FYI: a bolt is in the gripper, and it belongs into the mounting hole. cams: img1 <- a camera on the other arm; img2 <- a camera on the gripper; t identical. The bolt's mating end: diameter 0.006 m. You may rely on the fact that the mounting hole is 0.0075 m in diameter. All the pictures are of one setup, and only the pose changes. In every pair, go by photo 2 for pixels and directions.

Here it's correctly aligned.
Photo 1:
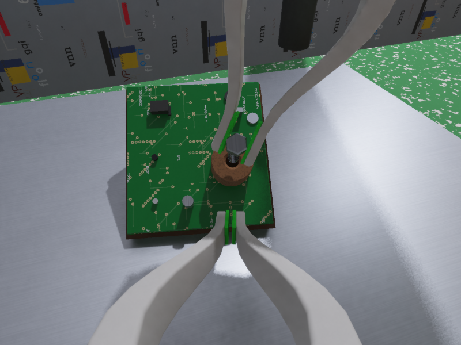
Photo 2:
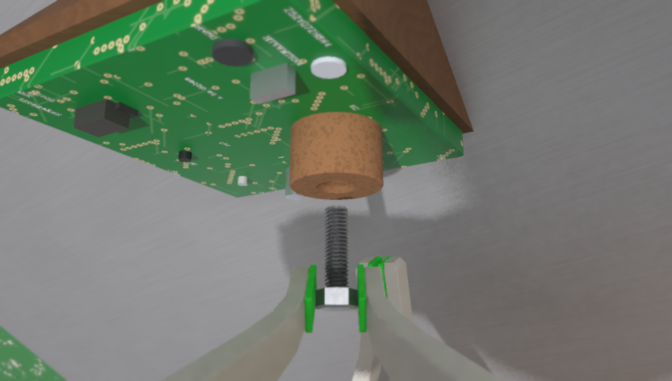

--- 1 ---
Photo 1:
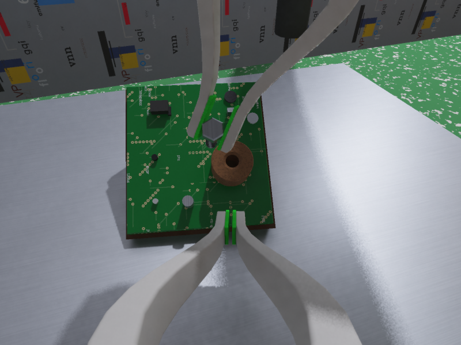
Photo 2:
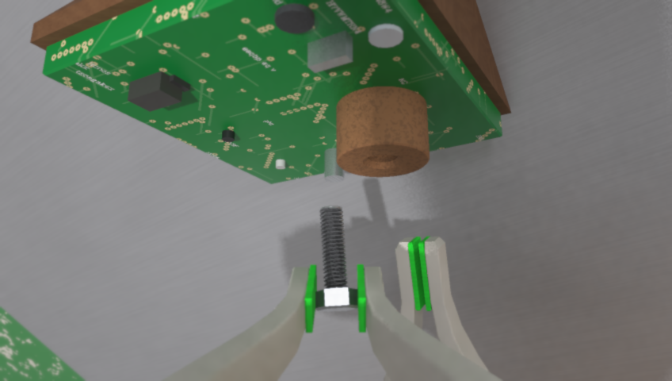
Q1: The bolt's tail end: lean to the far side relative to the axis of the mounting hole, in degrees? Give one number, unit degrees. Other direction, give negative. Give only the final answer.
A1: 3
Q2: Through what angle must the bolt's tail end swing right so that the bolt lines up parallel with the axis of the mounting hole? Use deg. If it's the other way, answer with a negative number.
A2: -3
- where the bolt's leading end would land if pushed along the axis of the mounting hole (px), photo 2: [331, 162]

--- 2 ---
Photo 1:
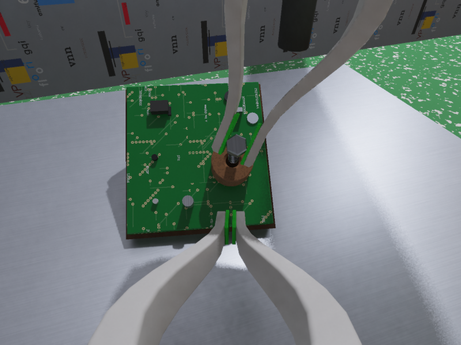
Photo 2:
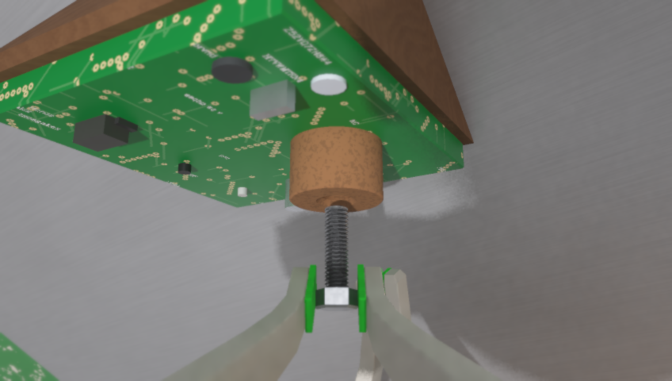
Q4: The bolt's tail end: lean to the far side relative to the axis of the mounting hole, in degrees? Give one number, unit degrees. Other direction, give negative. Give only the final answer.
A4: 0
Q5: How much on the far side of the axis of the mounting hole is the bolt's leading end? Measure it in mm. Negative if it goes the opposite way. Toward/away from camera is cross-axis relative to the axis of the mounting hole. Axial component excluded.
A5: -1
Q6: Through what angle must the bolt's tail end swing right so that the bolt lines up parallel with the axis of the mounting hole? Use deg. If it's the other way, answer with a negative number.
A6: 0
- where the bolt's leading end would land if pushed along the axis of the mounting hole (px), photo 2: [336, 200]

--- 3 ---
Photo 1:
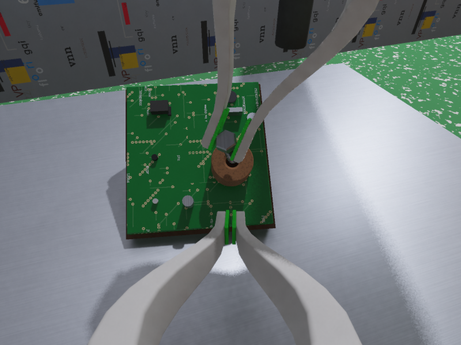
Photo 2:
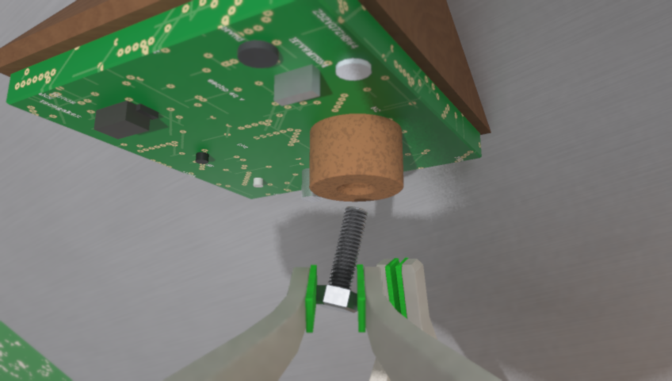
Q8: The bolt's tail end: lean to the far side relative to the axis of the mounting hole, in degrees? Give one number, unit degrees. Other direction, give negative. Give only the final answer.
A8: 0
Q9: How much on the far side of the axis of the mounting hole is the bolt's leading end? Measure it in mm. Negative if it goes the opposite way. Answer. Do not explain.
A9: 0
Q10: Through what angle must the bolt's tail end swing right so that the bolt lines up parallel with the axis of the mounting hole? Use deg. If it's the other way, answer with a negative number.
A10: 13
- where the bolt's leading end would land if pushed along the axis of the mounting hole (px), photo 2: [356, 189]

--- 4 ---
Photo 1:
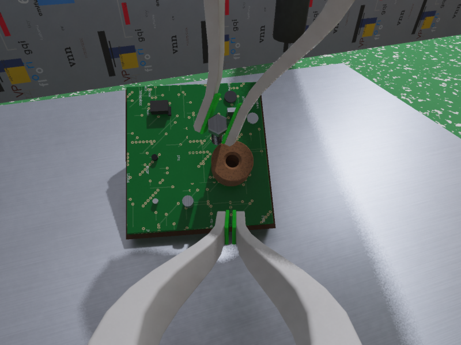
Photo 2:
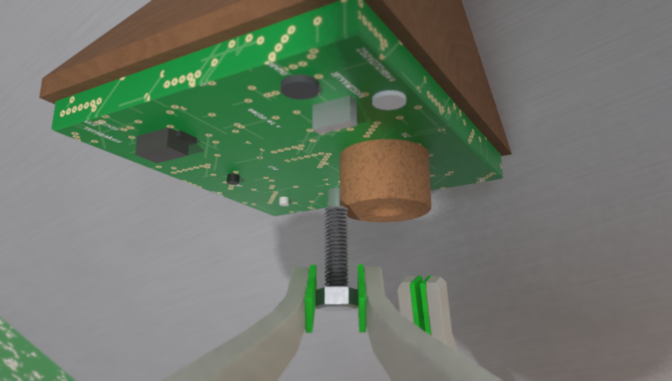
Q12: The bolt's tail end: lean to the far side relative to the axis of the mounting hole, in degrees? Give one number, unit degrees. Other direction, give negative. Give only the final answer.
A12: 0
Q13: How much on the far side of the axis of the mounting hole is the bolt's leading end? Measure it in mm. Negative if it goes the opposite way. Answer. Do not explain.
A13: -7
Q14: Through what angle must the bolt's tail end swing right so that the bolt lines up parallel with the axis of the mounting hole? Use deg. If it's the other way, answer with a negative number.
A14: 0
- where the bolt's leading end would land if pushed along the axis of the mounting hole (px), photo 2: [336, 204]
